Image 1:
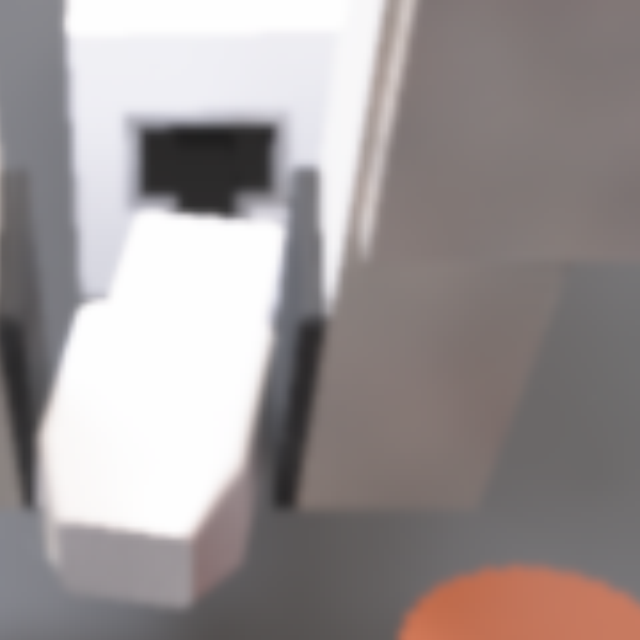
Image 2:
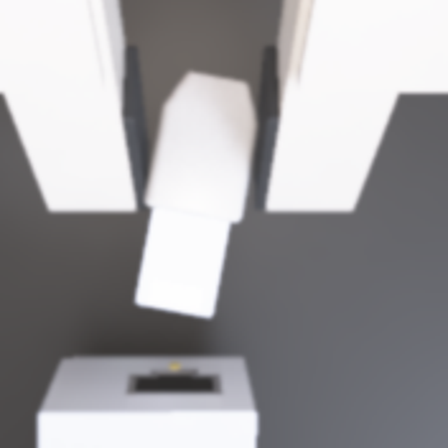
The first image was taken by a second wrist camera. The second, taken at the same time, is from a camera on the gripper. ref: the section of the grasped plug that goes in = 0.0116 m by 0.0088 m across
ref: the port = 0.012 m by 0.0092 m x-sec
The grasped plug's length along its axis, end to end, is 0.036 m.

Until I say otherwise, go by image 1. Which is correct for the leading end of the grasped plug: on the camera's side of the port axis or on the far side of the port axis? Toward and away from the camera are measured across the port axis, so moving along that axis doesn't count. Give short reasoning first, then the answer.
Image 1: tip at (210, 252), port at (206, 160)
Image 2: tip at (174, 307), port at (174, 384)
Let g be the gap along the axis, d the offset away from image 1's camera, and s the offset to the right in image 1
s ≈ -0.1 mm
In image 1 it looks 7.6 mm out along the axis: 0.43 g + 0.9 d = 7.6
In image 2 it looks 11.6 mm out along the axis: 0.95 g + 0.33 d - 0.01 s = 11.6
Solving: g = 11.1 mm, d = 3.1 mm
So: Far side

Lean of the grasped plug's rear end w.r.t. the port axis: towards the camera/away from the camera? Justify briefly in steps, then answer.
Tip at (210, 252)
30 mm back along its center line: (141, 501)
If it were straight, that would be at (220, 455)
The difference has a component of 49.8 px away from the camera
At about 11.5 px/mm, that's 49.8 / 11.5 = 4.3 mm
Its rear end leans asin(4.3 / 30) = 8° that way, so its tip points towards the camera
So: Away

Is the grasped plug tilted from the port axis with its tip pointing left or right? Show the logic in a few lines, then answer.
Tip at (210, 252)
30 mm back along its center line: (141, 501)
If it were straight, that would be at (220, 455)
The difference has a component of 81.8 px left
At about 14.04 px/mm, that's 81.8 / 14.04 = 5.8 mm
Its rear end leans asin(5.8 / 30) = 11° that way, so its tip points right
So: Right
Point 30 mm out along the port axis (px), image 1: (215, 335)
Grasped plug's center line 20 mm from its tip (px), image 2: (197, 182)
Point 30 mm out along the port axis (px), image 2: (173, 190)
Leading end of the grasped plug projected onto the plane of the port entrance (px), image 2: (174, 377)
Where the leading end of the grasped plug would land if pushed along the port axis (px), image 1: (207, 191)

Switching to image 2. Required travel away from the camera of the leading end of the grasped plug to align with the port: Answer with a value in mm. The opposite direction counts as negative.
-3.1

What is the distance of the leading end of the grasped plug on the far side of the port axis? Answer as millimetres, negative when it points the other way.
3.1

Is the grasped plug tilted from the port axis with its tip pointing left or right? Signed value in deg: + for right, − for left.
-11

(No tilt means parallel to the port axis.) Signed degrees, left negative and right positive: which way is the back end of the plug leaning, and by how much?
+11°
